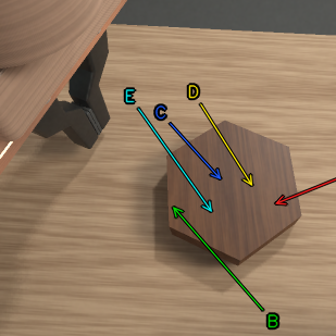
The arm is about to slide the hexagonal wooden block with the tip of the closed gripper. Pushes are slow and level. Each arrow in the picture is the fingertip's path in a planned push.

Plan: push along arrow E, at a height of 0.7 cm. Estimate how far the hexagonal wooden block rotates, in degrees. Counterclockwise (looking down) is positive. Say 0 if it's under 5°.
37
